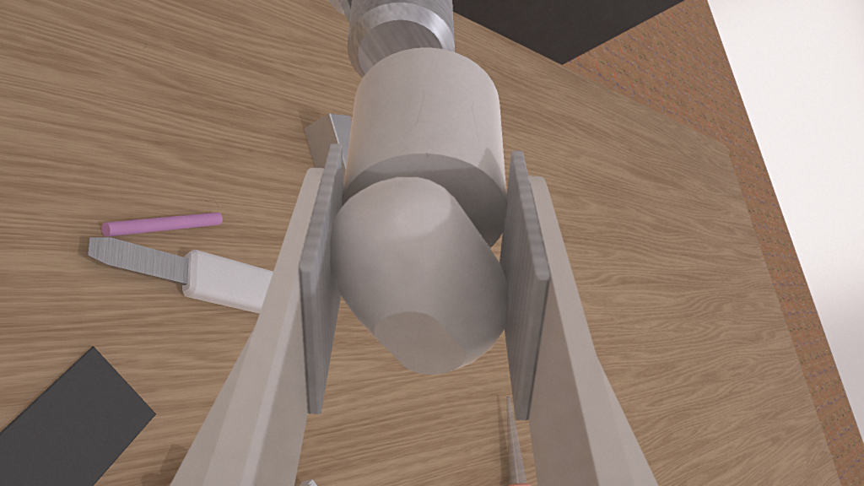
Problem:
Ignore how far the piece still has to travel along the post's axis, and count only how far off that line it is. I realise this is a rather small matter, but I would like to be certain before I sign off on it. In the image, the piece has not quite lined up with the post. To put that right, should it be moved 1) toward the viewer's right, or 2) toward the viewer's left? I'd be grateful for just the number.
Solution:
2
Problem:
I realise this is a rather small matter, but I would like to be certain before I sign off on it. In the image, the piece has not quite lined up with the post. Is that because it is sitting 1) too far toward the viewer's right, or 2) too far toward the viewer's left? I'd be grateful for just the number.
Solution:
1
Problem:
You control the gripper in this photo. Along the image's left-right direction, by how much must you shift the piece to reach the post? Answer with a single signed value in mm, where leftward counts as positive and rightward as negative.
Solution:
+4.4 mm
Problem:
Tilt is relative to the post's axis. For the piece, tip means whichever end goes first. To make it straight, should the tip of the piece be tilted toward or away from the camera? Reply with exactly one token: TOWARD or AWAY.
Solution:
TOWARD
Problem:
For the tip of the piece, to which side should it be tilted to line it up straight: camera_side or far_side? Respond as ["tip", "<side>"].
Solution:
["tip", "camera_side"]
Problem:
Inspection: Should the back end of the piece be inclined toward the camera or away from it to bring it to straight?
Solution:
The back end should be inclined 2° away from the camera.
